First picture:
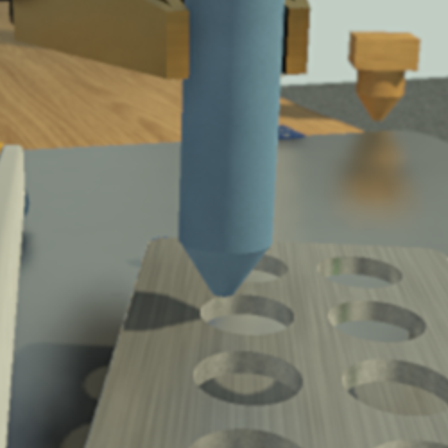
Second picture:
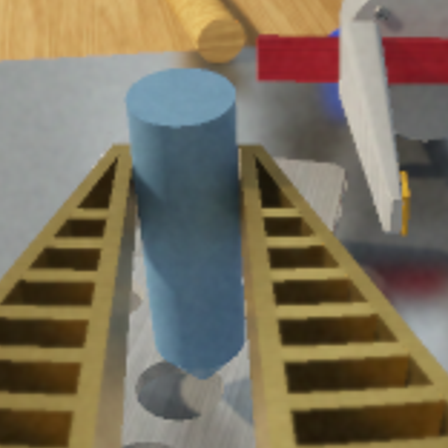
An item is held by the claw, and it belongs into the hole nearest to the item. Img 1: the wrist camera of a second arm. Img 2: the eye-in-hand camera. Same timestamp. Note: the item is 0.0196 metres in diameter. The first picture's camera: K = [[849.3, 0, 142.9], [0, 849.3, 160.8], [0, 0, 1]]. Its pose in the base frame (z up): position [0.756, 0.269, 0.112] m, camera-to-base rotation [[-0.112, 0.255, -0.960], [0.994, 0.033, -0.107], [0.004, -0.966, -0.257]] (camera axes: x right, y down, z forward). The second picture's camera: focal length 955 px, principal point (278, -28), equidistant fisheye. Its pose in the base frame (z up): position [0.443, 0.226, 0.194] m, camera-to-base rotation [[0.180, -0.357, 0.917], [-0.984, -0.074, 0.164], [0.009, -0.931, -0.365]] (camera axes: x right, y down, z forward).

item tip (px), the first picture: (222, 293)
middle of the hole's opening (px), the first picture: (247, 313)
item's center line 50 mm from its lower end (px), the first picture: (232, 54)
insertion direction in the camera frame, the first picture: [0.00, 0.97, 0.26]
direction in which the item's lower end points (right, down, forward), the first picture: [-0.02, 0.98, 0.20]
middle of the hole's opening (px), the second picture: (179, 388)
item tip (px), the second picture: (203, 371)
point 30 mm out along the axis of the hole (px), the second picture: (172, 289)
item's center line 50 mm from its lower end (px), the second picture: (188, 199)
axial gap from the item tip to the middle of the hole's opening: 5.1 mm
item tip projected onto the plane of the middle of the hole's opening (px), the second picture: (203, 387)
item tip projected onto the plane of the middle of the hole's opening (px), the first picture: (222, 315)
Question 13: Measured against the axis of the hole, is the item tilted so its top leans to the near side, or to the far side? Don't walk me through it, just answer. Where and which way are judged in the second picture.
near side
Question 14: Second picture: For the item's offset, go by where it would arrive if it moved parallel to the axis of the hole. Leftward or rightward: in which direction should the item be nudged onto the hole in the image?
Leftward
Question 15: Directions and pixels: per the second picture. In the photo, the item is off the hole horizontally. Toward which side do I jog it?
The left side
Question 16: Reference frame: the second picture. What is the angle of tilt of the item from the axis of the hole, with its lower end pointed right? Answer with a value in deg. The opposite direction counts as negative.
+1
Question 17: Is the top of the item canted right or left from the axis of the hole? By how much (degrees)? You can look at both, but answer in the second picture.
left, 1°
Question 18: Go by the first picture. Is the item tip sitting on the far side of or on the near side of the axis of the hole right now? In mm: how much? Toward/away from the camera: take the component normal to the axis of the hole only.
near side, 1.6 mm
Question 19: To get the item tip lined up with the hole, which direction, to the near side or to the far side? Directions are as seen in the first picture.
far side
